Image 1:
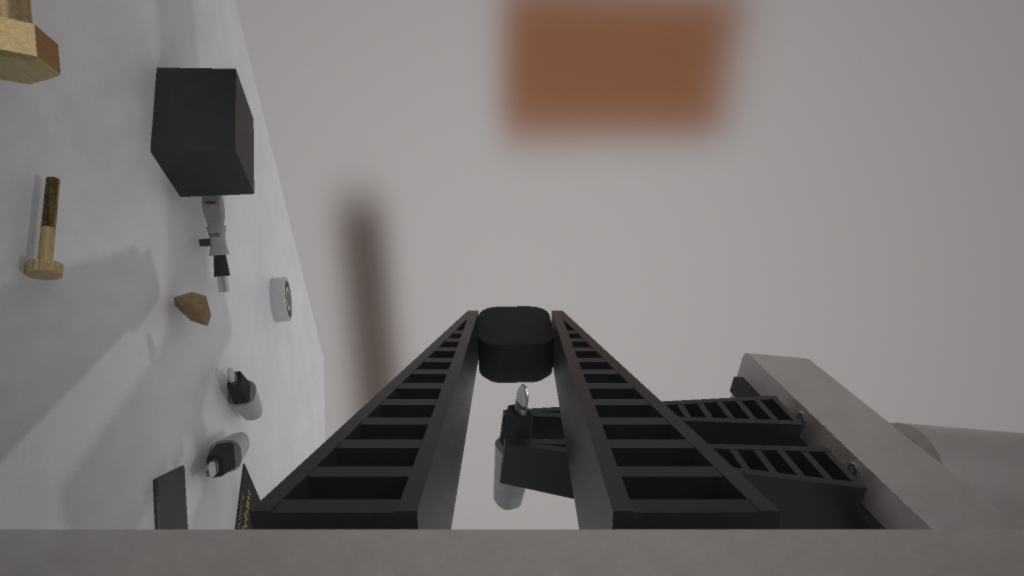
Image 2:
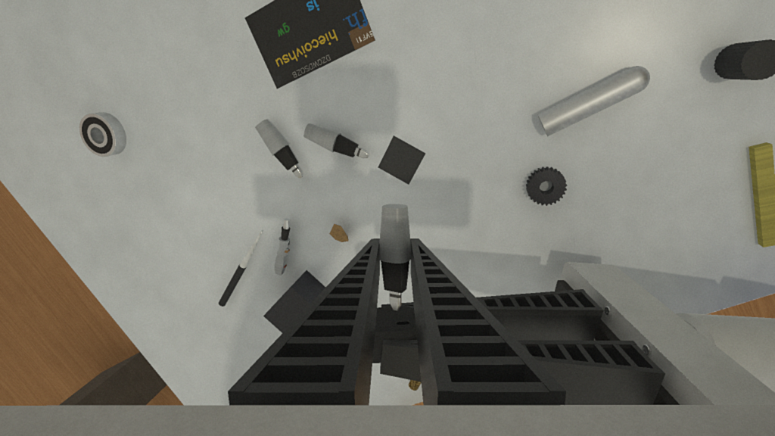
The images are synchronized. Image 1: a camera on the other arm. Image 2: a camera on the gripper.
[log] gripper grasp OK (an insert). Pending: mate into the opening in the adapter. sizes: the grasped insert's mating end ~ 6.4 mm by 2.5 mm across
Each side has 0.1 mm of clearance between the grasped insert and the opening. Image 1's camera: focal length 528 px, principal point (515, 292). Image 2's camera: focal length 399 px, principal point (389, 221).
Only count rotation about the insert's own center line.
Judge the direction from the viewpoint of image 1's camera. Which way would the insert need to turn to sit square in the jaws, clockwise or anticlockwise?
clockwise
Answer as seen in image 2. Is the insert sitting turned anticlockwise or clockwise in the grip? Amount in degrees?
clockwise, 27 degrees
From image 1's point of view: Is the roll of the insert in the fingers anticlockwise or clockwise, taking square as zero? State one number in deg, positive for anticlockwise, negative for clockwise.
27
